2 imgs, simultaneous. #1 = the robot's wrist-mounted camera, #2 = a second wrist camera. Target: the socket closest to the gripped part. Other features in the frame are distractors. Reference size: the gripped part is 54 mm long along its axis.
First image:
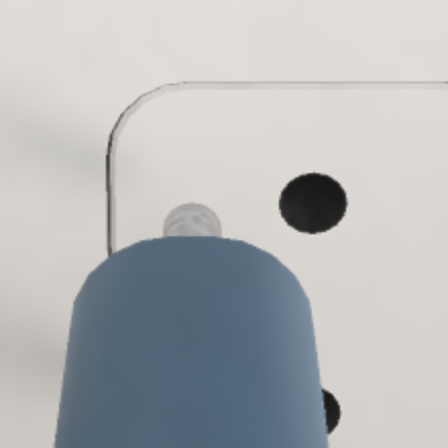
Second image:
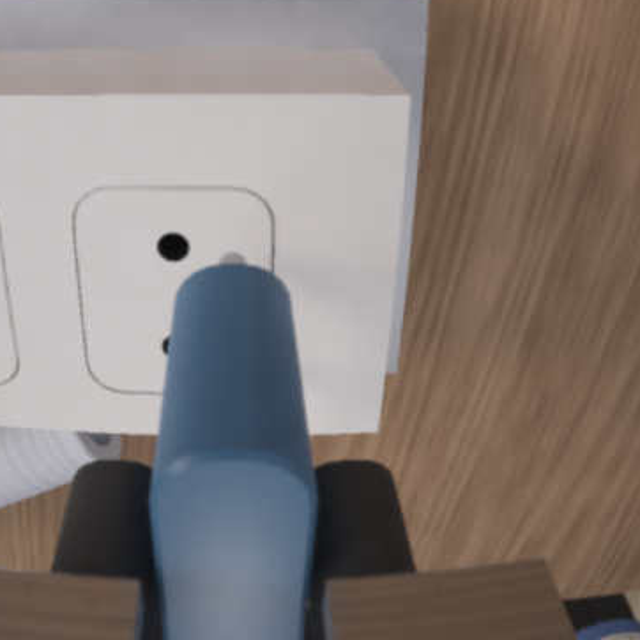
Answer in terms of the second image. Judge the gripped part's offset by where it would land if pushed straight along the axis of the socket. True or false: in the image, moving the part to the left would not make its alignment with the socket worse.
True
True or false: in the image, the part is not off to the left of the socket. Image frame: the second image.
True
